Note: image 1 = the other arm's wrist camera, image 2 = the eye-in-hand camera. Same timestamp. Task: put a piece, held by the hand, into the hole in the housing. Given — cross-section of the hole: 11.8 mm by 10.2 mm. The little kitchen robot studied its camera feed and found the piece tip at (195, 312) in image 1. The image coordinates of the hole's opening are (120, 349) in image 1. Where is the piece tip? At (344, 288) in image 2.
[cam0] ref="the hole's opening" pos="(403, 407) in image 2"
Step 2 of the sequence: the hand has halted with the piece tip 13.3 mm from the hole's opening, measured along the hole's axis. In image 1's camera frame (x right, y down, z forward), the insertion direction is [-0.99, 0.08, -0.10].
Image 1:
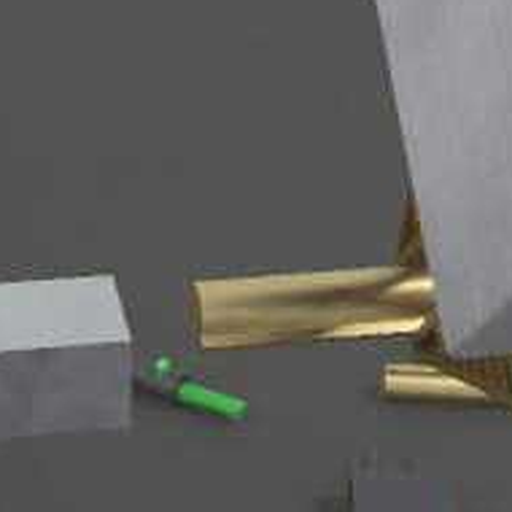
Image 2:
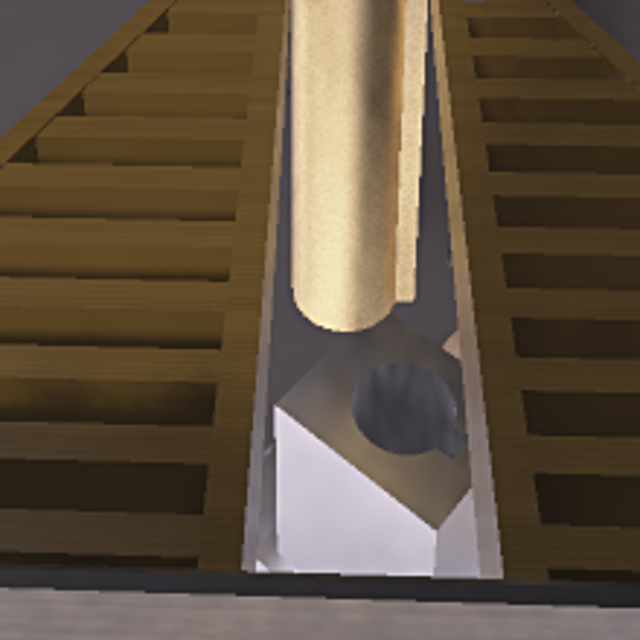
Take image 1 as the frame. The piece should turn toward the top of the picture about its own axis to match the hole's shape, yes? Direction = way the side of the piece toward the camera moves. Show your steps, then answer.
Across its leading end, its midline runs from (190, 279) to (200, 345)
Matched to the hole, that would run from (188, 294) to (202, 331)
So it's rolled about 39° toward the bottom of the picture
So: yes
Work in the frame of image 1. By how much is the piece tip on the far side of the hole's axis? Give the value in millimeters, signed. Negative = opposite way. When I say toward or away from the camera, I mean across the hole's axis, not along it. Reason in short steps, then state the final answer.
Image 1: leading end at (195, 312), hole at (120, 349)
Image 2: leading end at (344, 288), hole at (403, 407)
Let g be the gap along the axis, d the offset away from image 1's camera, and s the offset downward in image 1
s ≈ -5.0 mm
In image 1 it looks 12.7 mm out along the axis: 0.99 g - 0.13 d = 12.7
In image 2 it looks 9.6 mm out along the axis: 0.62 g + 0.73 d + 0.29 s = 9.6
Solving: g = 13.3 mm, d = 3.8 mm
So: 3.8
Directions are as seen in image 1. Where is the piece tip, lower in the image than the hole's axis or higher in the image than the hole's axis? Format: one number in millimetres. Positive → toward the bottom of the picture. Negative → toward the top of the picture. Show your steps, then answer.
Leading end at (195, 312), hole at (120, 349)
Gap along the axis ≈ 13.3 mm
Pushed straight in, it lands at (115, 318)
Its miss has a component of 31.2 px toward the top of the picture
Scale that way ≈ 6.21 px/mm
Offset = 31.2 / 6.21 = 5.0 mm
So: -5.0
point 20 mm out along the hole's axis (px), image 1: (243, 339)
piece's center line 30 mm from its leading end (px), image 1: (373, 298)
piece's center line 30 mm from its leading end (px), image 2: (348, 32)
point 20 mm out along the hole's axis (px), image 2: (410, 256)
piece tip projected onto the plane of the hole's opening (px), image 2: (343, 385)
